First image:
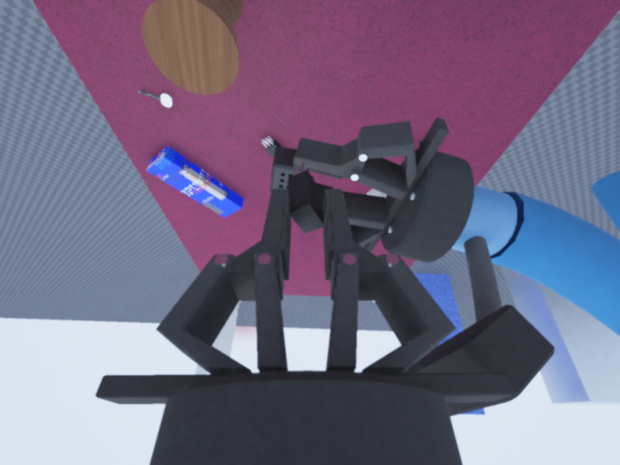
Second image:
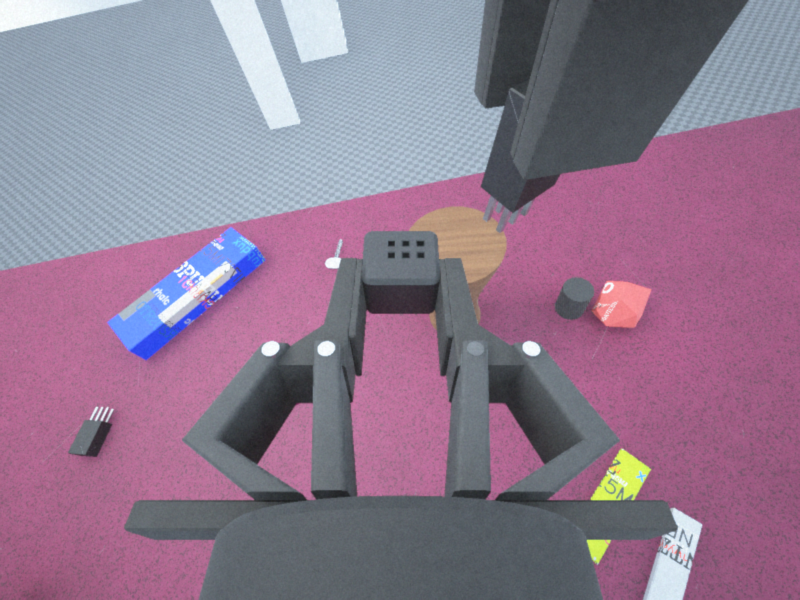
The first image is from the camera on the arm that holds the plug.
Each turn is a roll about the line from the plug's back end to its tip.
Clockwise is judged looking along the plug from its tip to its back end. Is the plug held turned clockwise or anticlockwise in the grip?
Clockwise
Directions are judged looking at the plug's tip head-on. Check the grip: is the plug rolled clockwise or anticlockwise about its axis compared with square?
Clockwise
